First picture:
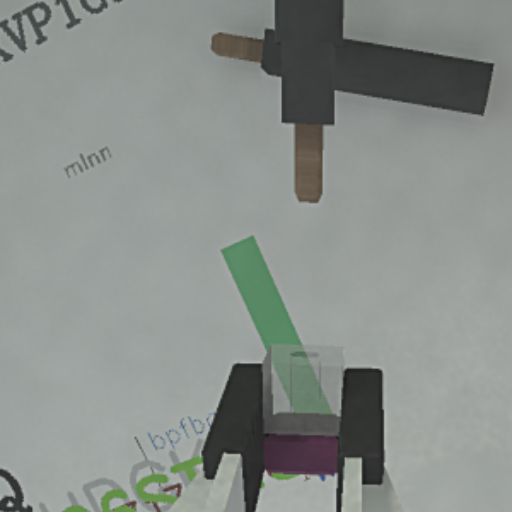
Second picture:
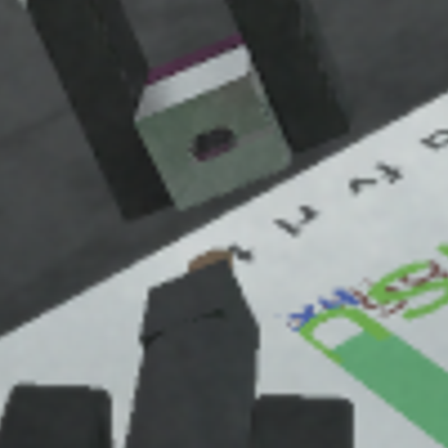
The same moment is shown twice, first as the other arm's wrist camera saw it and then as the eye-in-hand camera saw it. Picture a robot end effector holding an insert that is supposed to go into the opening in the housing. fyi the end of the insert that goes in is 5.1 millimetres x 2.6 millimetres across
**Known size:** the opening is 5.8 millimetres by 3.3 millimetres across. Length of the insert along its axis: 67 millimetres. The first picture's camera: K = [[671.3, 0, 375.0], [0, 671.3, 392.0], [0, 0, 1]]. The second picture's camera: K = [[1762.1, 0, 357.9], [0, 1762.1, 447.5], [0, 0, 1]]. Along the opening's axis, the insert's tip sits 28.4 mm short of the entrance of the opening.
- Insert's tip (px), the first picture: (308, 202)
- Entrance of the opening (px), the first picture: (305, 354)
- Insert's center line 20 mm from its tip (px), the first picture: (308, 83)
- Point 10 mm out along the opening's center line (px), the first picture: (305, 304)
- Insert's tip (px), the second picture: (211, 258)
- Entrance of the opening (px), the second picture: (212, 144)
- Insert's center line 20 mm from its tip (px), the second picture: (201, 335)
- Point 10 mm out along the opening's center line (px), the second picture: (207, 171)
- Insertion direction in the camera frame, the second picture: [-0.02, -0.47, 0.88]
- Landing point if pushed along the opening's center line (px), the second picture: (224, 171)
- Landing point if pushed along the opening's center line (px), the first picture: (307, 348)
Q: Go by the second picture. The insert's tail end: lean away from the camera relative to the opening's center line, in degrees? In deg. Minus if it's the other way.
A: +0.2
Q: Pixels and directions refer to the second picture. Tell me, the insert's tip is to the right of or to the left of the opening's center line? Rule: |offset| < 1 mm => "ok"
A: Right
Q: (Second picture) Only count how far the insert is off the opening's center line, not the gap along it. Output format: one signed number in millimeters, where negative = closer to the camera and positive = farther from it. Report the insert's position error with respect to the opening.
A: 3.2
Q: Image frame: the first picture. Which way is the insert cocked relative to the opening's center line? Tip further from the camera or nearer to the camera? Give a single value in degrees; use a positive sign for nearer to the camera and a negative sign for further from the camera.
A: +0.5
